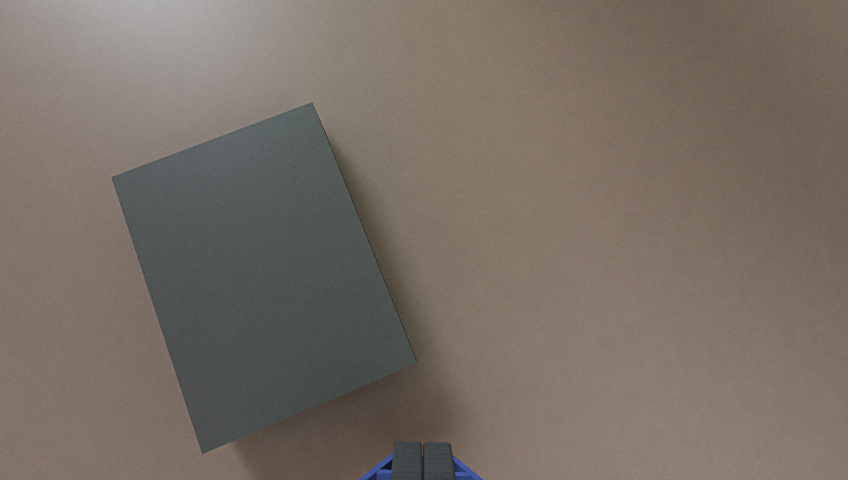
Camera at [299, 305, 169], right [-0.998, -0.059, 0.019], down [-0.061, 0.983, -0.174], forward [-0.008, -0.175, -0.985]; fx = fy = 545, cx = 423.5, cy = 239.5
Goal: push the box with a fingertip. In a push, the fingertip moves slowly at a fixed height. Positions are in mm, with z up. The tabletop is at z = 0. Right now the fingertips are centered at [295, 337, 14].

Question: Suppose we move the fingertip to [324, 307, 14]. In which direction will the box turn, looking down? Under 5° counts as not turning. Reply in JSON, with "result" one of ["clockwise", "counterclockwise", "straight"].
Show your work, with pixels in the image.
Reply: The push goes from [422, 457] to [326, 339].
In the image, it goes mostly up.
The center of mass is at [270, 272].
The push's line passes through the center of mass.
Pushing up, through the center of mass, slides it with almost no turn.
Answer: {"result": "straight"}
